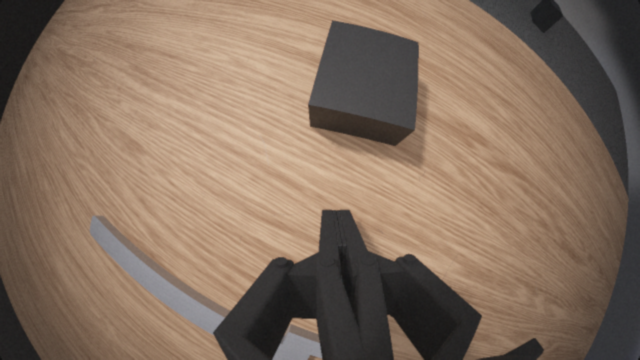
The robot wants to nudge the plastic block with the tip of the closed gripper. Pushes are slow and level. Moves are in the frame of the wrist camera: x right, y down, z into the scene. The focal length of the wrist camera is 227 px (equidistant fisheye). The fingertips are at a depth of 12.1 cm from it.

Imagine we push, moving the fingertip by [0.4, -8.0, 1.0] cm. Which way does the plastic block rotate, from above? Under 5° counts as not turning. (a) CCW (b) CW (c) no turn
b
